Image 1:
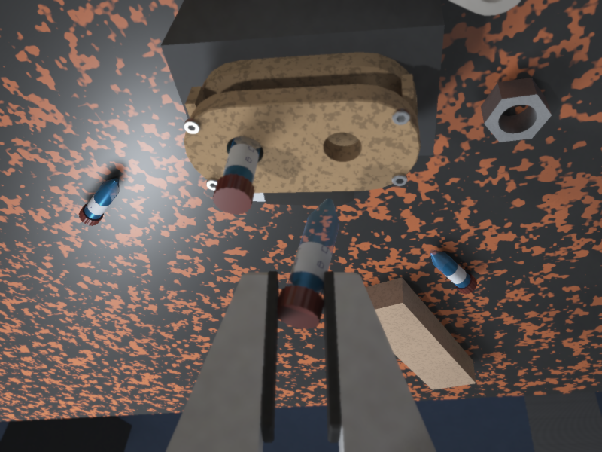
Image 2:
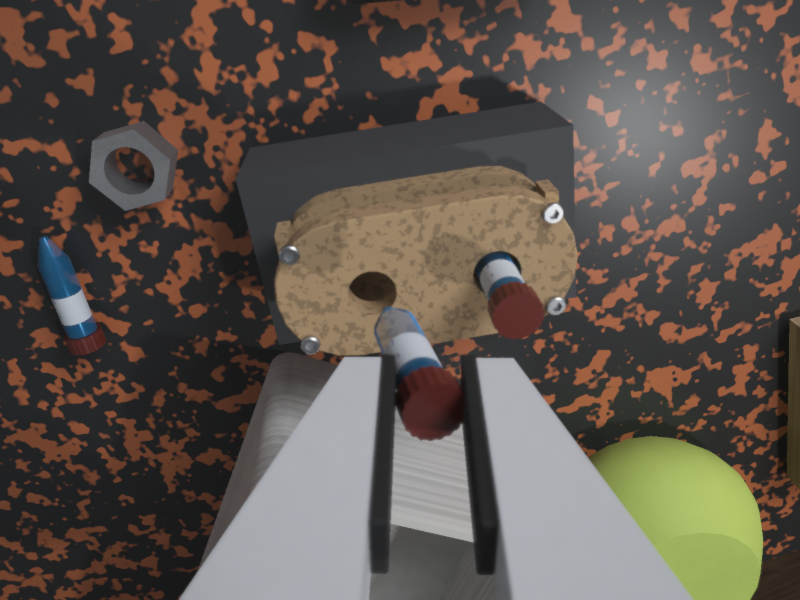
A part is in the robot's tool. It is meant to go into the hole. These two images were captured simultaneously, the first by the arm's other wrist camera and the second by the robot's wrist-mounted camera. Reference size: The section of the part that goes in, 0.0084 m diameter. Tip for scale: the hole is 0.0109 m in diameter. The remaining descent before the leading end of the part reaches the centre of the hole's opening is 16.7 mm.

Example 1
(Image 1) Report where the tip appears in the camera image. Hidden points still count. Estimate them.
x=329, y=201
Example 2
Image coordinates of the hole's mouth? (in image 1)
x=342, y=147
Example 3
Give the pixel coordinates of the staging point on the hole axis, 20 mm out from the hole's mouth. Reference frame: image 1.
x=338, y=199
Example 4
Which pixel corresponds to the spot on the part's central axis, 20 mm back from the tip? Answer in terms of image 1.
x=312, y=261
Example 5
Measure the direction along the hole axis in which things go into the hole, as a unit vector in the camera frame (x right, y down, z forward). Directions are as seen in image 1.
[0.10, -0.76, 0.64]
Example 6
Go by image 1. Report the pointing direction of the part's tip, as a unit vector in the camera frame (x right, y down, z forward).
[0.24, -0.76, 0.60]
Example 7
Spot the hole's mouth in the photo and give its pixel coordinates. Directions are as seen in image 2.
x=372, y=293
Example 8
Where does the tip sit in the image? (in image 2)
x=387, y=311
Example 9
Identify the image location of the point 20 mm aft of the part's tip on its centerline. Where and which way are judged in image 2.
x=411, y=361
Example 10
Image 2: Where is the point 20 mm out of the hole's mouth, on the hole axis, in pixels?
x=376, y=339
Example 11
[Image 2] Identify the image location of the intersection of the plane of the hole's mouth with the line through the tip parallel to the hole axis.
x=382, y=275
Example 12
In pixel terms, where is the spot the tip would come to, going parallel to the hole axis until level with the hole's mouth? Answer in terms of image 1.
x=333, y=158
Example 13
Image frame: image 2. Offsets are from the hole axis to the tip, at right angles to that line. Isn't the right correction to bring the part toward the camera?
No
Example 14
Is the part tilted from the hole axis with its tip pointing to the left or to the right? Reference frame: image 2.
left
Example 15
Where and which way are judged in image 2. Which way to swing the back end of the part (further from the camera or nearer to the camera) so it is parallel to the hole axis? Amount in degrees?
further, 1 degree
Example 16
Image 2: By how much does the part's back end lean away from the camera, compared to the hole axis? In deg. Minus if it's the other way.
-1
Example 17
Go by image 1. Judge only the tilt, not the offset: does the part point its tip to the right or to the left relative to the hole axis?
right
